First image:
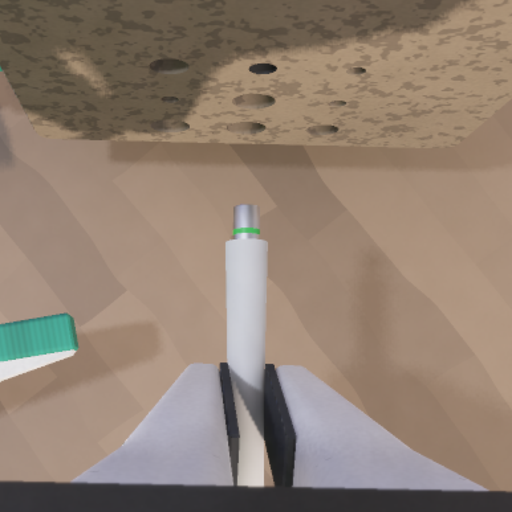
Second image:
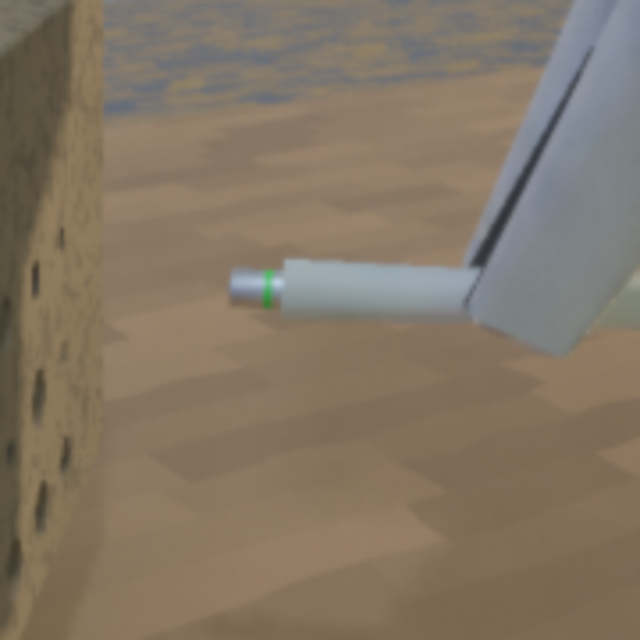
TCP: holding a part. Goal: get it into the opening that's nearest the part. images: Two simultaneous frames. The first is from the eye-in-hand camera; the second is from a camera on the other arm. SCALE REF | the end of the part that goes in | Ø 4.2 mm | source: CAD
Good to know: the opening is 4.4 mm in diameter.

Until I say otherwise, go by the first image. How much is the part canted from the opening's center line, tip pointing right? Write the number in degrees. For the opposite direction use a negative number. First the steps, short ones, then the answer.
Tip at (246, 207)
30 mm back along its center line: (245, 401)
If it were straight, that would be at (242, 401)
The difference has a component of 3.0 px right
At about 6.58 px/mm, that's 3.0 / 6.58 = 0.5 mm
Its tail end leans asin(0.5 / 30) = 1° that way, so its tip points left
Final answer: -1
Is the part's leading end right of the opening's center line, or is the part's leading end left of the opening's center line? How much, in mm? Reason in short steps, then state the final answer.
Tip at (246, 207), opening at (262, 68)
Gap along the axis ≈ 22.1 mm
Pushed straight in, it lands at (249, 66)
Its miss has a component of 13.6 px left
Scale that way ≈ 6.46 px/mm
Offset = 13.6 / 6.46 = 2.1 mm
Final answer: 2.1 mm left
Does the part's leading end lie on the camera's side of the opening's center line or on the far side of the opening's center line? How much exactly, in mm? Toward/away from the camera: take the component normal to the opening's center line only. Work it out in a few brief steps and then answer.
The first image: tip at (246, 207), opening at (262, 68)
The second image: tip at (231, 288), opening at (35, 279)
Let g be the gap along the axis, d the offset away from the first image's camera, and s the offset to the right in the first image
s ≈ -2.1 mm
In the first image it looks 20.1 mm out along the axis: 0.93 g + 0.37 d = 20.1
In the second image it looks -0.1 mm across the axis (down is positive): 0.91 d - 0.42 s = -0.1
Solving: g = 22.0 mm, d = -1.1 mm
Final answer: 1.1 mm to the camera's side
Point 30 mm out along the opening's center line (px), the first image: (259, 259)
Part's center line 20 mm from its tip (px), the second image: (421, 294)
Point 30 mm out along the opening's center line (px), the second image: (306, 293)
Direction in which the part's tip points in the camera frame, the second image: [-0.98, -0.06, 0.17]
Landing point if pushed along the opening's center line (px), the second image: (31, 278)
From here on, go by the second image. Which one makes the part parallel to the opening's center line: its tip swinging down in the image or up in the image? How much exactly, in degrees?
1° up
